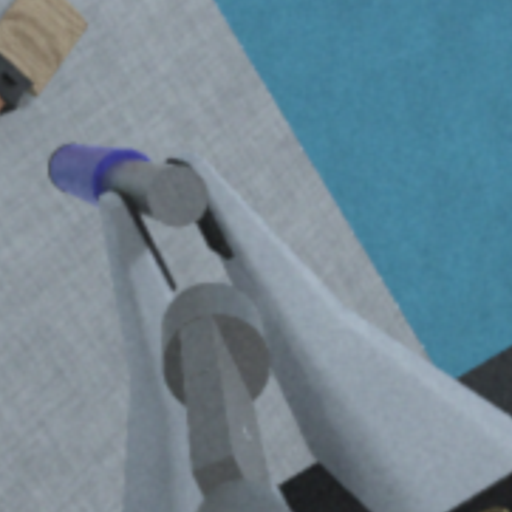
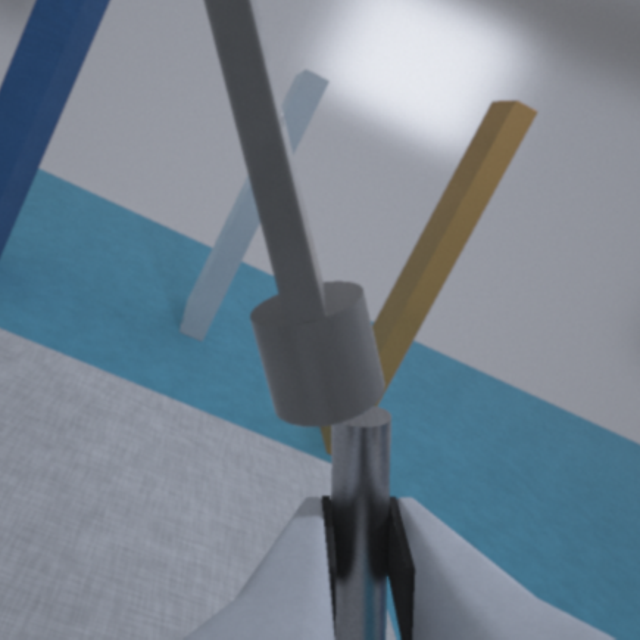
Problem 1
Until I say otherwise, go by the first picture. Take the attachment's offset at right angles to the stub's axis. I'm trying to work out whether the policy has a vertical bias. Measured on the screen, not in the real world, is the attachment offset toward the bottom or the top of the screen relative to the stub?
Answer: Bottom

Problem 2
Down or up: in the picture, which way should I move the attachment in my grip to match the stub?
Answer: up

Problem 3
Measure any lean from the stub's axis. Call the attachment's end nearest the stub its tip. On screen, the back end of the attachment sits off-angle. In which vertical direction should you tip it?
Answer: Up

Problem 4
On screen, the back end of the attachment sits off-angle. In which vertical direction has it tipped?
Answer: Down

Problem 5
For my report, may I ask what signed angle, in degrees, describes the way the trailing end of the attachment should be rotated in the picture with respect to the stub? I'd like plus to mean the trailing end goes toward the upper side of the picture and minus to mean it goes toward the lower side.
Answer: +12°

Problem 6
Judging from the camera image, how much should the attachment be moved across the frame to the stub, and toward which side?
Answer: 2.4 mm toward the left

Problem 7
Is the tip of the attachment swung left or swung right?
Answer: It's swung right.

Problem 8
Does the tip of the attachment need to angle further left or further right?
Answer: Further left

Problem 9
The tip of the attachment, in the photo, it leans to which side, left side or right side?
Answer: right
